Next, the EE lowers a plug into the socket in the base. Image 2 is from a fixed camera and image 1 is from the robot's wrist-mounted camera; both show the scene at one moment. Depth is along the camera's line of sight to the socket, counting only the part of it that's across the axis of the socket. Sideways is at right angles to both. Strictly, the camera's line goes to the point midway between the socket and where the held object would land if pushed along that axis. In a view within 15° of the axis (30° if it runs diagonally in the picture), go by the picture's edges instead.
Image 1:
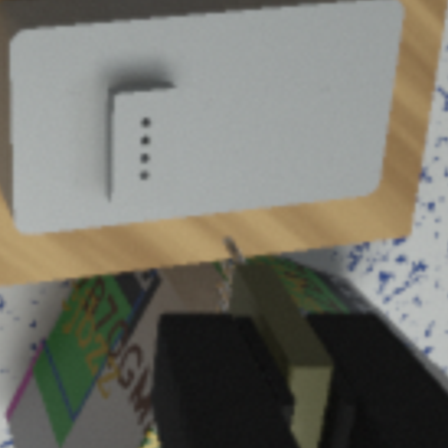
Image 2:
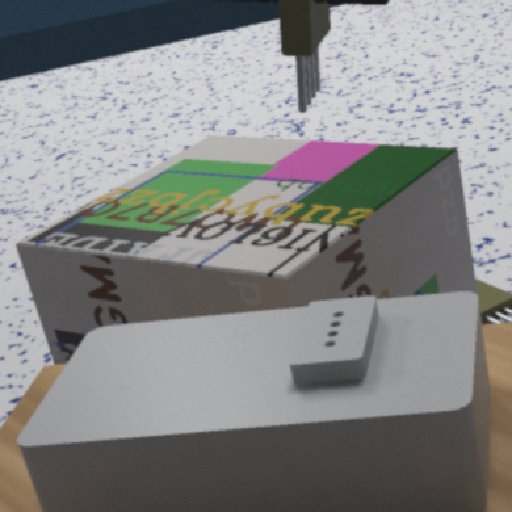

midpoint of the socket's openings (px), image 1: (145, 149)
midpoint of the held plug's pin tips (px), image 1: (223, 274)
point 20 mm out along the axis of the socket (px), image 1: (189, 201)
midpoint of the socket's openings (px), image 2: (334, 328)
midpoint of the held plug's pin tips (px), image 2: (309, 100)
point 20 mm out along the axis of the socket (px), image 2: (312, 220)
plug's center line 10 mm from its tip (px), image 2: (306, 36)
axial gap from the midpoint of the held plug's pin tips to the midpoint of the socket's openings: 0.040 m
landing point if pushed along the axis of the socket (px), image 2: (352, 325)
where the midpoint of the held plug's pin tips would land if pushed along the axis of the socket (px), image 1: (128, 153)
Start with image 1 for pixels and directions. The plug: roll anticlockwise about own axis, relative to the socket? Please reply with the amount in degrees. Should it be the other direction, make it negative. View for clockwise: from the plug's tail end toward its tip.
-2.7
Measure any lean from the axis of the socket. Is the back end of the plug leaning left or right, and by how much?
Left, 6.2°
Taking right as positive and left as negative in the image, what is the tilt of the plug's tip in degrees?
6.2°
